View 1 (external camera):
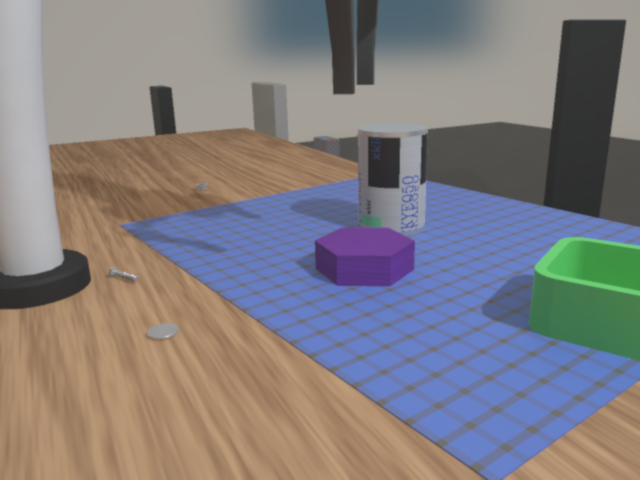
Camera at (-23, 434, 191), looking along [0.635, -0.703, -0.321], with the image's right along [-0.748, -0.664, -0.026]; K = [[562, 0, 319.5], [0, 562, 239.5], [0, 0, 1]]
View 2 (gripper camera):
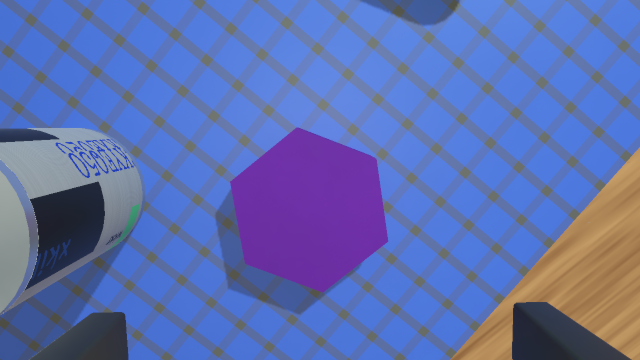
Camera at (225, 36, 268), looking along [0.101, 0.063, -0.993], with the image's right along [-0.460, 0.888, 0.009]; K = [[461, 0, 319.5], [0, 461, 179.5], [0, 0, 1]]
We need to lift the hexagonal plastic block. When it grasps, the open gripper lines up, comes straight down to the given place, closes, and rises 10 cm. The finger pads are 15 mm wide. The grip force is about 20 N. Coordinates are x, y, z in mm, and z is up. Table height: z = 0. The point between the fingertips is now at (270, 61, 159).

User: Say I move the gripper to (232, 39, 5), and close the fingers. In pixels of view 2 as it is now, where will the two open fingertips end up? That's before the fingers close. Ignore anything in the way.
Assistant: (230, 140) and (398, 136)

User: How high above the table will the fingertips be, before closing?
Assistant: 5 mm

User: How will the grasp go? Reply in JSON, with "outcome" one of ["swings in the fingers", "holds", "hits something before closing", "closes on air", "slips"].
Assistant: {"outcome": "slips"}

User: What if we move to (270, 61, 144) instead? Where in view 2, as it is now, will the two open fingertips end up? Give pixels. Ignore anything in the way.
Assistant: (150, 315) and (488, 307)
